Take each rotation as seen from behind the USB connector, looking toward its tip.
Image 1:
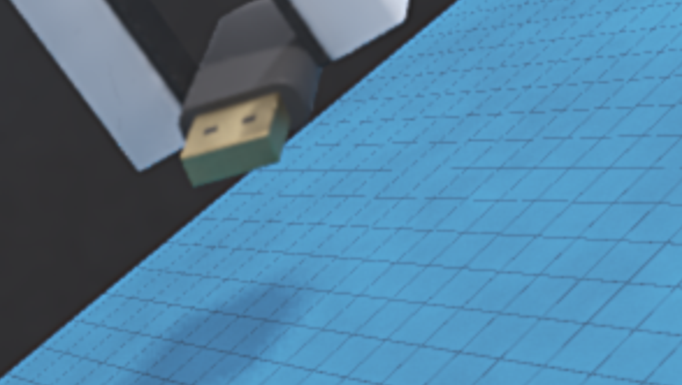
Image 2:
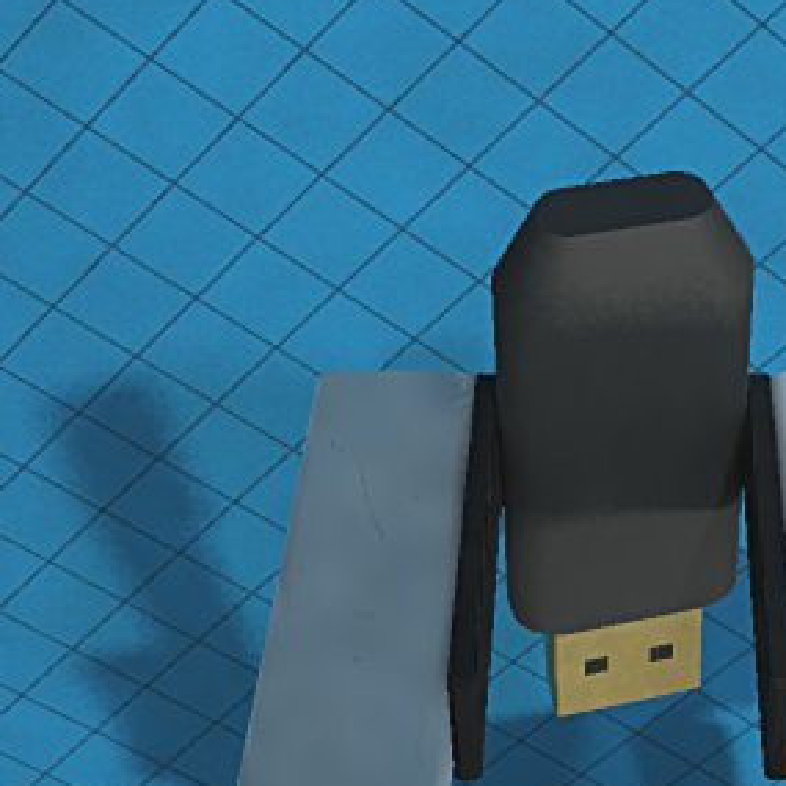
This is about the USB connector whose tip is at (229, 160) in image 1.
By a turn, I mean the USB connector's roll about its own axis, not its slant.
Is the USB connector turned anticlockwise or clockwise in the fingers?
anticlockwise
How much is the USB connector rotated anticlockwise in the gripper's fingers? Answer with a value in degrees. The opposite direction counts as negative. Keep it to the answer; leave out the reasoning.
13.4
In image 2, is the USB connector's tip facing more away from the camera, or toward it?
away
